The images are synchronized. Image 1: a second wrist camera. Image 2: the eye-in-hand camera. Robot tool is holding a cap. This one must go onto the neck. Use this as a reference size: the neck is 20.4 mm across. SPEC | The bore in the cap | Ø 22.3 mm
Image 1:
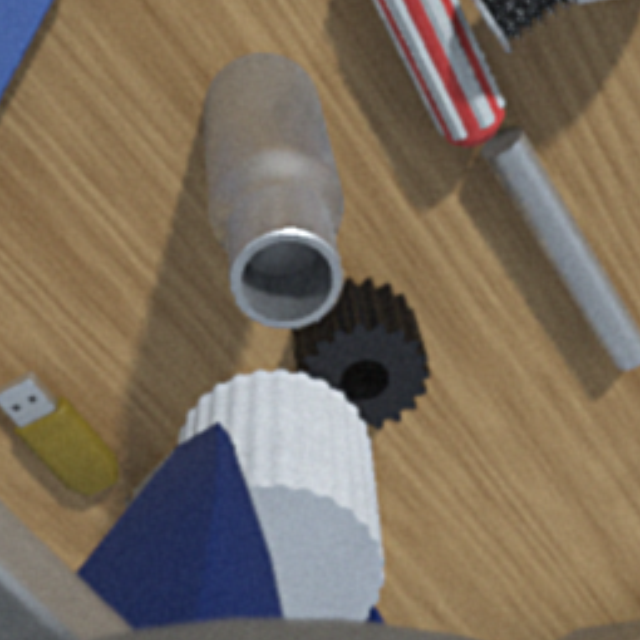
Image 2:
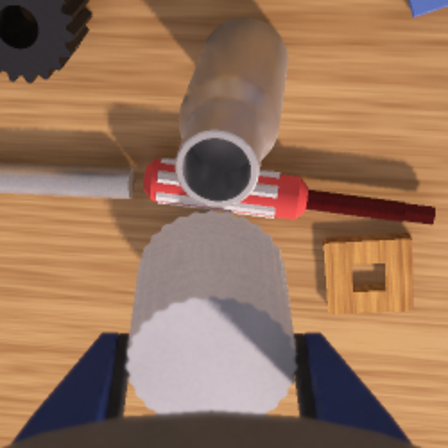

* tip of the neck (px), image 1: (287, 282)
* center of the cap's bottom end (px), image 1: (274, 453)
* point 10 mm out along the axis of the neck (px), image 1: (291, 311)
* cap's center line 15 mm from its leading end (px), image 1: (273, 516)
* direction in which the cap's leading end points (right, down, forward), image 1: [0.00, -0.56, 0.83]
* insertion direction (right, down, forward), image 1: [-0.07, -0.63, 0.77]
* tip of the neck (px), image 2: (216, 170)
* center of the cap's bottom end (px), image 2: (211, 275)
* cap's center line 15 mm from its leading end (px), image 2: (211, 322)
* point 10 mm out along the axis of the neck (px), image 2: (211, 189)
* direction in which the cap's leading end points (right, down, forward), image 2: [0.00, -0.56, 0.83]
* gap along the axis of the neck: 51.5 mm
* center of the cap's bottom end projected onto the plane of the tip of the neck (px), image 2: (237, 158)
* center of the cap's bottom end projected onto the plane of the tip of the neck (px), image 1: (255, 273)
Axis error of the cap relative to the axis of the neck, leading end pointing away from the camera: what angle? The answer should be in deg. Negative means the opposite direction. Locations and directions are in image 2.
2
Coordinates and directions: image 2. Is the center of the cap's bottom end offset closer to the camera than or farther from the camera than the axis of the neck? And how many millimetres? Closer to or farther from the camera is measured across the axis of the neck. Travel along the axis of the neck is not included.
4.5 mm closer
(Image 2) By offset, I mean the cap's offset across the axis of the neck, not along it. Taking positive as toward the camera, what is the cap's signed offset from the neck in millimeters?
+4.5 mm
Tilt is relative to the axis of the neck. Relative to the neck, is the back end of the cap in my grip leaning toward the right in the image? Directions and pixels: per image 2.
Yes
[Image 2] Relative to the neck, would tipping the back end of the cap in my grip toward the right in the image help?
No
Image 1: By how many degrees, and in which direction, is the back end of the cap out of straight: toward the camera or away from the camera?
6°, toward the camera
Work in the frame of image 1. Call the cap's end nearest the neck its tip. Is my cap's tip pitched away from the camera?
Yes.
